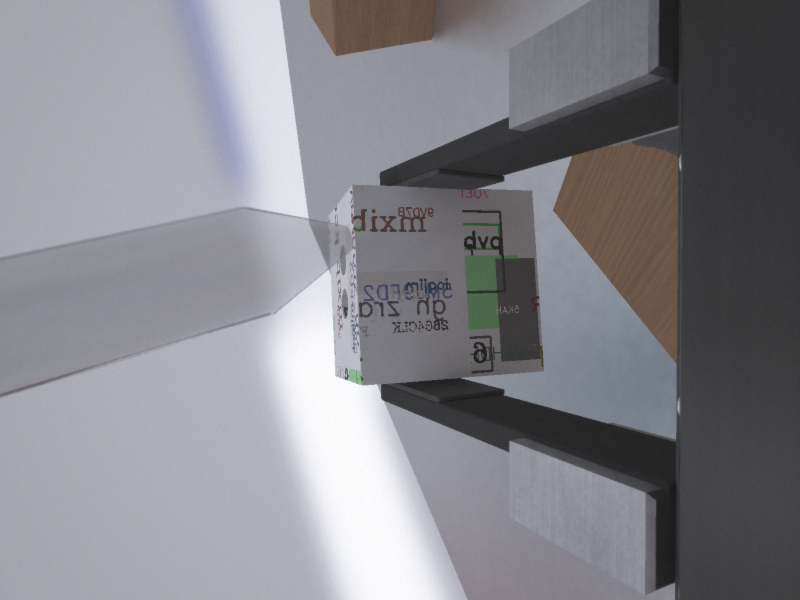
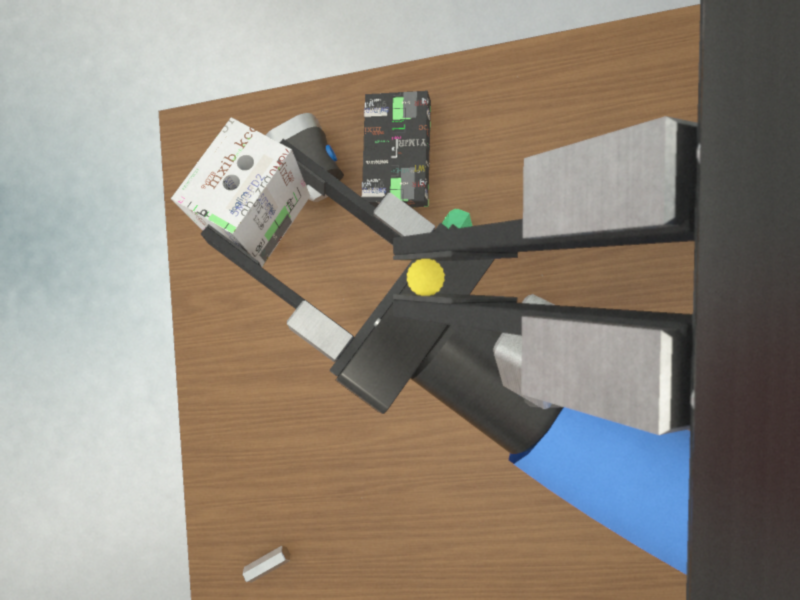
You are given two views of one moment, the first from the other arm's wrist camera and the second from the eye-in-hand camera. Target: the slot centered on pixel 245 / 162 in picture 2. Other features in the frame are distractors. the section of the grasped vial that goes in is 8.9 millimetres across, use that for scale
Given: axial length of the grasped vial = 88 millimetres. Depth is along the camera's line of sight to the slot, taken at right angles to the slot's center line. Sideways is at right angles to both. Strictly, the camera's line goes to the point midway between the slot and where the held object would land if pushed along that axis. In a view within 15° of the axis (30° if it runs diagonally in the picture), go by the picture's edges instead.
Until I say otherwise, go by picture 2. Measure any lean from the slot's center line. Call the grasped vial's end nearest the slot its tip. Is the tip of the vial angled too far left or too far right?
Too far right
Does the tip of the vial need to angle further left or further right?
Further left
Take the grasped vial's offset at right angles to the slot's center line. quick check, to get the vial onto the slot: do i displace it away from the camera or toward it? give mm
away from the camera, 100.9 mm
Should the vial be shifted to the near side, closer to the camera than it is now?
No
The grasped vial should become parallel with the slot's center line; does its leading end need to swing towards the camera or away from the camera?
towards
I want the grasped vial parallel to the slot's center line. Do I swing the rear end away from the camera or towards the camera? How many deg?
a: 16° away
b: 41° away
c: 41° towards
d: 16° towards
a
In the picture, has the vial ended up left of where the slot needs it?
No
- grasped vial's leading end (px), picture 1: [347, 238]
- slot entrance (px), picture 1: [343, 260]
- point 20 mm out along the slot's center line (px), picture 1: [276, 260]
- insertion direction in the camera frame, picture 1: [0.95, -0.03, 0.30]
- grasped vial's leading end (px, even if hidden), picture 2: [423, 277]
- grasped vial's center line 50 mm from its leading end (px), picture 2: [424, 277]
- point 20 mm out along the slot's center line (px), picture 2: [233, 142]
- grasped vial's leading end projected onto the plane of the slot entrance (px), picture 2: [422, 291]
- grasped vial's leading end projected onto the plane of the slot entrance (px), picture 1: [579, 238]
